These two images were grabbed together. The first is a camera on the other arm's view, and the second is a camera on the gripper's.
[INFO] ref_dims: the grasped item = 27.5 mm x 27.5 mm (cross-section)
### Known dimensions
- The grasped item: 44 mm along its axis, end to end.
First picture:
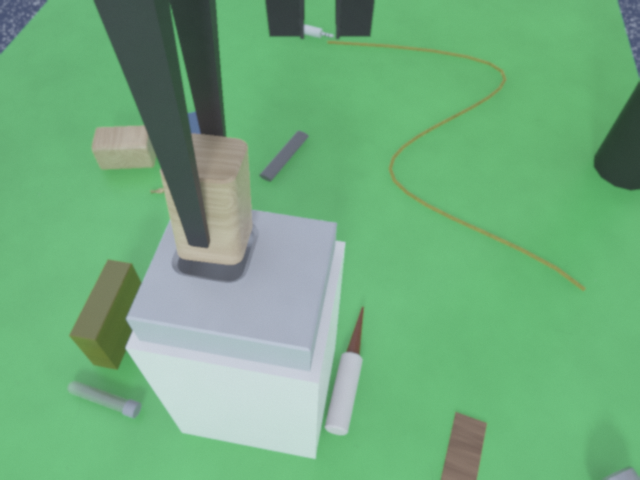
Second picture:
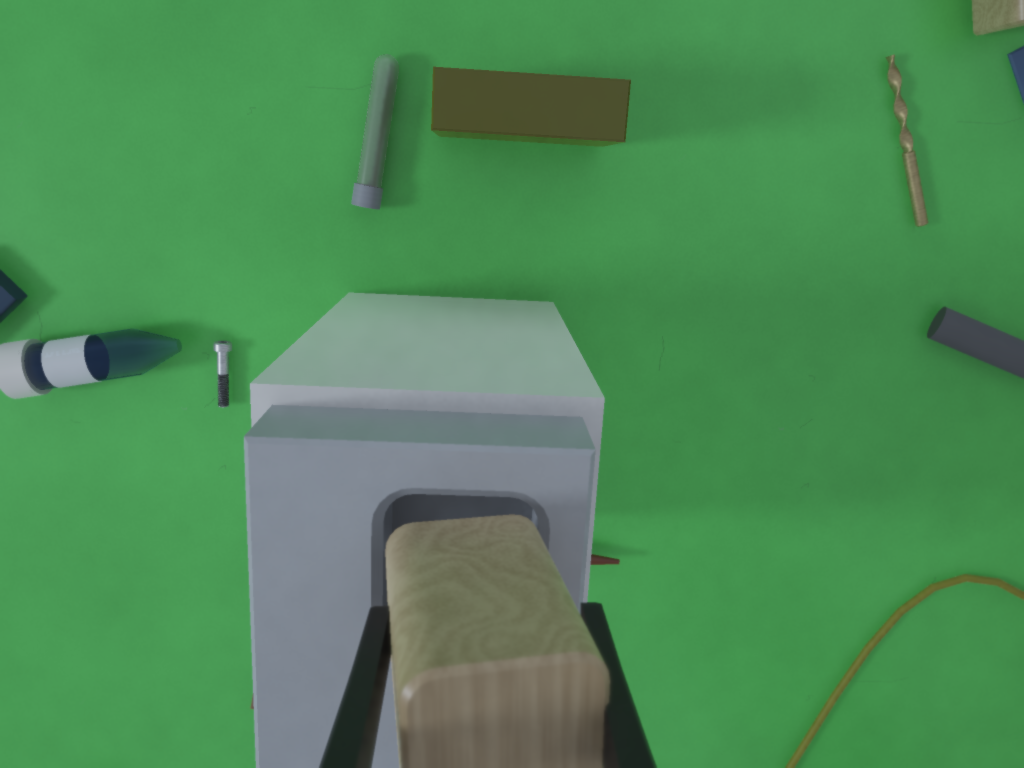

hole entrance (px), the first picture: (215, 247)
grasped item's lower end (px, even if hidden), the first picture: (216, 239)
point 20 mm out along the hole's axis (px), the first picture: (208, 218)
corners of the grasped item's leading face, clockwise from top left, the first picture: (195, 215), (252, 222), (238, 265), (177, 258)
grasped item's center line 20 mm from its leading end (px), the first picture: (211, 204)
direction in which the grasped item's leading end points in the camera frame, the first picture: [-0.05, 0.70, 0.71]
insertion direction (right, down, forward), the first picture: [-0.02, 0.58, 0.81]
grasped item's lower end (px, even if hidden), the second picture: (463, 585)
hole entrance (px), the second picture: (459, 571)
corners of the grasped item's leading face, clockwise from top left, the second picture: (389, 526), (532, 515), (531, 639), (395, 654)
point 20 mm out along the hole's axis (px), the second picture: (456, 631)
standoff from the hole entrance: 4.4 mm
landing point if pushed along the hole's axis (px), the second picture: (464, 573)
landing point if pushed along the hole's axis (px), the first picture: (217, 245)
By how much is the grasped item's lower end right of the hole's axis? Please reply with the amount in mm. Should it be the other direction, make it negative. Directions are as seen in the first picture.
0.8
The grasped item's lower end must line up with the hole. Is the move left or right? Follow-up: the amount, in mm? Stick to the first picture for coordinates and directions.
left, 0.8 mm
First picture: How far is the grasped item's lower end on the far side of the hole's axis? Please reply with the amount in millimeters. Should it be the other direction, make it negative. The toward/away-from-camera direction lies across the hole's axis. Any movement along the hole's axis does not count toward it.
0.6
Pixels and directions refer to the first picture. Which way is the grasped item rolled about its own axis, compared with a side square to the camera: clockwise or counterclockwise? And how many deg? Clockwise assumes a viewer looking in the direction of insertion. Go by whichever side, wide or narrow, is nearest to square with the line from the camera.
clockwise, 20.2°
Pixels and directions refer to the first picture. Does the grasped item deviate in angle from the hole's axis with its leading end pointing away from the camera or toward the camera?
toward
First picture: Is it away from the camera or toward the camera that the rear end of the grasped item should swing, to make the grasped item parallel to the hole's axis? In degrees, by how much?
toward, 7.9°
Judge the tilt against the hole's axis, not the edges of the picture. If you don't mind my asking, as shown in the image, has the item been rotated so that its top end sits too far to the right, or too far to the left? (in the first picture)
Its top end sits 4.2° too far to the right.
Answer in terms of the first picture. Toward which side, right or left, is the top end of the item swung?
right
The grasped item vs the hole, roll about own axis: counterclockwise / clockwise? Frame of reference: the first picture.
counterclockwise
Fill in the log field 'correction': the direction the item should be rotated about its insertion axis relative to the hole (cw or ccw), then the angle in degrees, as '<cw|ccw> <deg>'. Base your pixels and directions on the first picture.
cw 2.9
